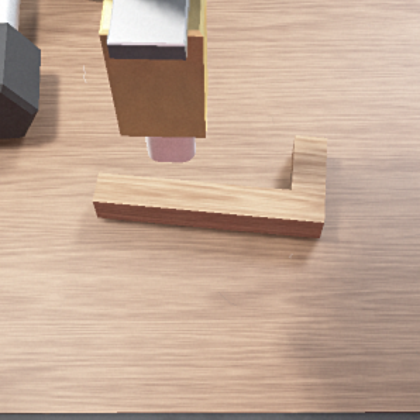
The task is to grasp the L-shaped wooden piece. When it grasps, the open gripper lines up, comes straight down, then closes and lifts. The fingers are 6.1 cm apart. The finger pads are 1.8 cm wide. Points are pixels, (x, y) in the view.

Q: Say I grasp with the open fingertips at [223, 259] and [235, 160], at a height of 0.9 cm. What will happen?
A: It's held firmly, and lifts cleanly.
